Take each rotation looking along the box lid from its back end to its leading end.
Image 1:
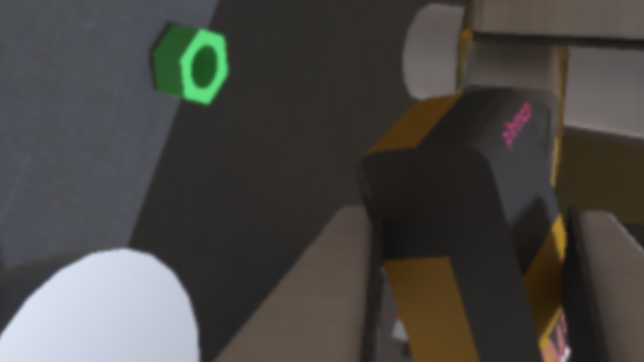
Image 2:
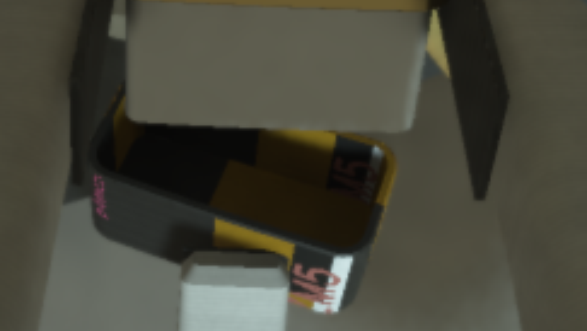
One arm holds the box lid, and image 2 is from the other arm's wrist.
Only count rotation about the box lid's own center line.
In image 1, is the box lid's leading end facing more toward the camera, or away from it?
away
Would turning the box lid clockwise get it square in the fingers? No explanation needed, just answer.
yes
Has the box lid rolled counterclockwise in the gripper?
yes
